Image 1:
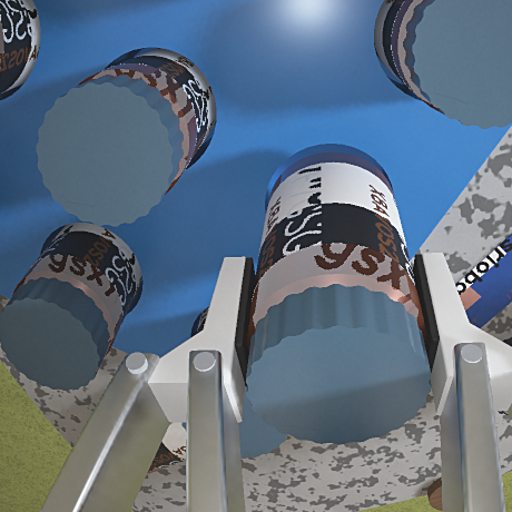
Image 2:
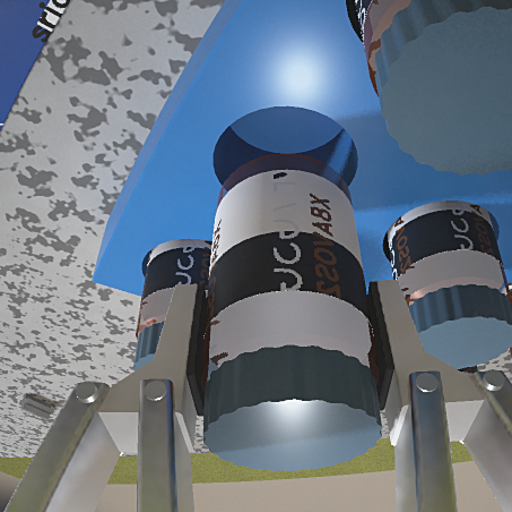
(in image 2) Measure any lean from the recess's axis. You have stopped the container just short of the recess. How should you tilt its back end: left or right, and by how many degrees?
Left, 2°
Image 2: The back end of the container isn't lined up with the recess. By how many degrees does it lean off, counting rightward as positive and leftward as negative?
+2°
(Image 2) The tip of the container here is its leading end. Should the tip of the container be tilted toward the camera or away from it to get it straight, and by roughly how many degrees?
Toward the camera, 6°
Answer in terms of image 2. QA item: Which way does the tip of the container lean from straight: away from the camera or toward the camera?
The tip leans 6° away from the camera.
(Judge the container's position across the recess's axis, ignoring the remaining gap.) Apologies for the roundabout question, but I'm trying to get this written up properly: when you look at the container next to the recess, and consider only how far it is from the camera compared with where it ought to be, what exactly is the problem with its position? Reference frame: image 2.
It's too far from the camera
